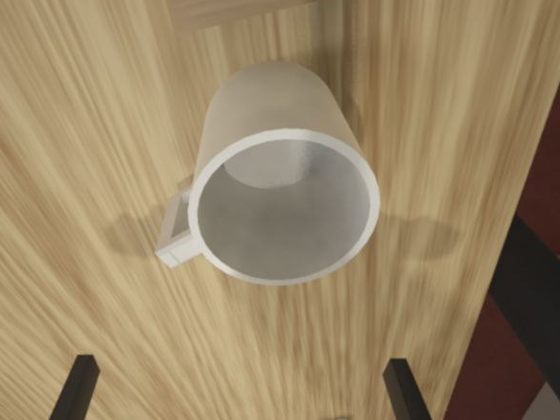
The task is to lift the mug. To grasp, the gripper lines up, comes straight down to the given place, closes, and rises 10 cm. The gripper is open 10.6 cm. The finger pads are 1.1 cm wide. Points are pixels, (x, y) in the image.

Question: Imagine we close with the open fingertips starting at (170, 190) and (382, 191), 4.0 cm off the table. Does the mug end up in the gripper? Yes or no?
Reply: Yes
